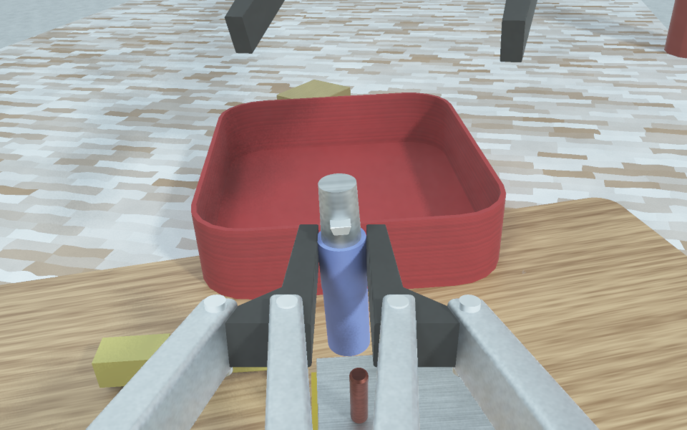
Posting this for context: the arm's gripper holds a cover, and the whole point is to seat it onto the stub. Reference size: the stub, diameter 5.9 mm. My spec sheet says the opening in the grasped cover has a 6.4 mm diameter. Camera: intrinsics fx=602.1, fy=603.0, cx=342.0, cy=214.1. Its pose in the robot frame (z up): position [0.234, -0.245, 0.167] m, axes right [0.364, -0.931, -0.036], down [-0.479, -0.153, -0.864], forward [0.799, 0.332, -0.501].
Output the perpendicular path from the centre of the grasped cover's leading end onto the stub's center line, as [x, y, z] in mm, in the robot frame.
[-2.3, -3.8, -0.8]

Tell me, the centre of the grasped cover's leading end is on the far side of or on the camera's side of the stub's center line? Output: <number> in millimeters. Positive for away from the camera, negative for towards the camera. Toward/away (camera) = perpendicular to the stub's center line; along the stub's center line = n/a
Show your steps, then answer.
Leading end at x=349, y=341, stub at x=358, y=374
Gap along the axis ≈ 11.8 mm
Pushed straight on, it lands at x=349, y=364
Its miss has a component of 10.2 px away from the camera
Scale that way ≈ 2.78 px/mm
Offset = 10.2 / 2.78 = 3.7 mm
So: 3.7

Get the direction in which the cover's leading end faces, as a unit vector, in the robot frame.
[0.04, -0.01, -1.00]

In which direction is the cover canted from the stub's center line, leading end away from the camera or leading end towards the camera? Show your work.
Leading end at x=349, y=341
50 mm back along its center line: x=338, y=197
If it were straight, that would be at x=345, y=217
The difference has a component of 22.5 px away from the camera
At about 2.66 px/mm, that's 22.5 / 2.66 = 8.5 mm
Its back end leans asin(8.5 / 50) = 10° that way, so its leading end points towards the camera
So: towards

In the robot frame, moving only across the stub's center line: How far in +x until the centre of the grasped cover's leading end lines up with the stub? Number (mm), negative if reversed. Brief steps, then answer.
Move right ≈ 2.7 mm, along [0.36, -0.93, -0.01]
Move away from the camera ≈ -3.7 mm, along [0.91, 0.35, 0.21]
x: 2.7 × 0.36 + -3.7 × 0.91 = -2.4 mm
So: -2.4
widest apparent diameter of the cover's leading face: 42 px
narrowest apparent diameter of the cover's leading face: 30 px
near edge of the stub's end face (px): x=358, y=380
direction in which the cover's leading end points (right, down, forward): [0.06, 0.84, 0.53]
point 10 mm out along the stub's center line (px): x=358, y=355
